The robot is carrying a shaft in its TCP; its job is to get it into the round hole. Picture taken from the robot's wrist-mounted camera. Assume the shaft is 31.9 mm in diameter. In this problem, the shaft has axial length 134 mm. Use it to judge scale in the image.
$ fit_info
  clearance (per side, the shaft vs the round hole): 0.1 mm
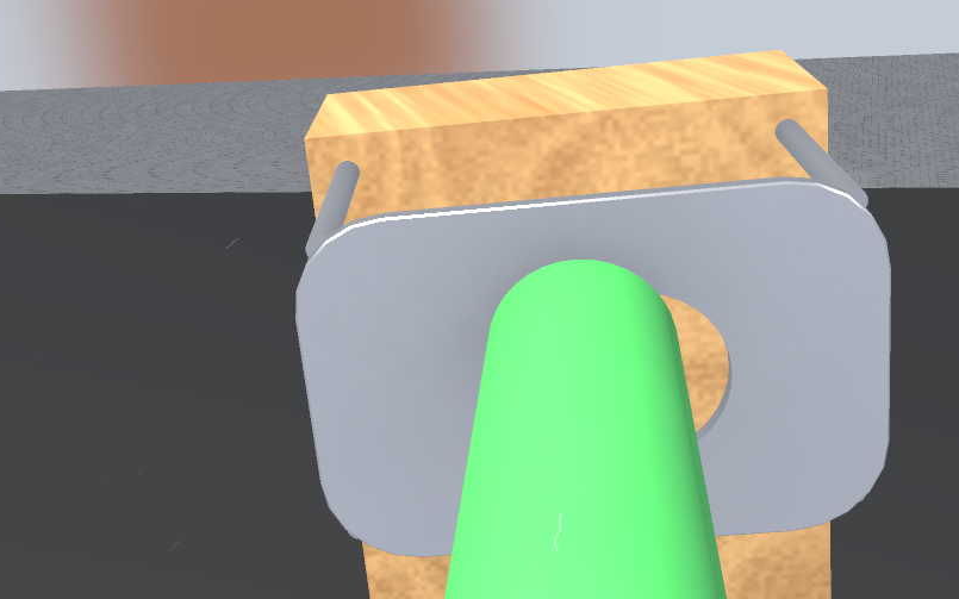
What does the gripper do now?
Tilt the shaft's tail end 4° right, pivoting on its tip. Shift the shaft 7.8 mm right and 9.4 mm to the far side. Then slide it straight in.
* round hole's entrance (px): x=637, y=379
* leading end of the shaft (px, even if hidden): x=582, y=343
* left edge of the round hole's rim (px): x=546, y=399
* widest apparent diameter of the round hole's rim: 188 px
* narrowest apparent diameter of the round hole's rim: 167 px
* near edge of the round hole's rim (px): x=619, y=295
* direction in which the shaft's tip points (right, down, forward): [0.11, -0.32, 0.94]
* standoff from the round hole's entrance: 1.1 mm
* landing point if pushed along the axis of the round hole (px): x=581, y=340
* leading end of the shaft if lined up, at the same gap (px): x=638, y=382
